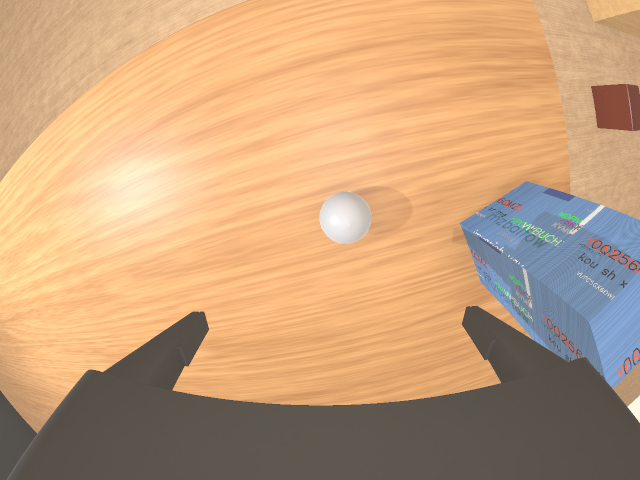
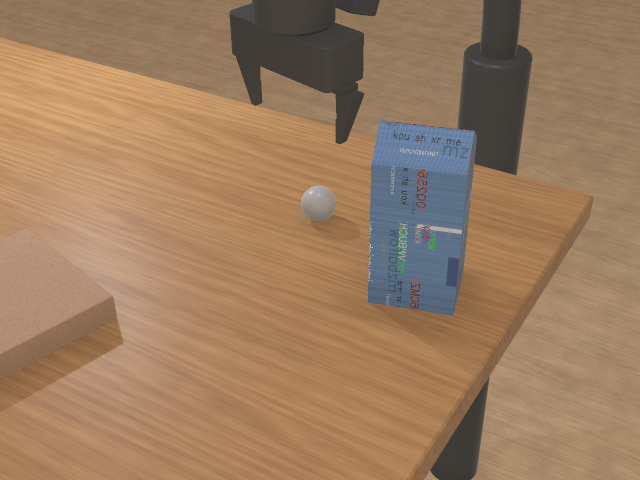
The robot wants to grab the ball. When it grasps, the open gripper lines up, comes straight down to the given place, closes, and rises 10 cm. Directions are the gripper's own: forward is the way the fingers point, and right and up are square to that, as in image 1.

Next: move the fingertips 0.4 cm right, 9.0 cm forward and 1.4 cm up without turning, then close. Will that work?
Yes
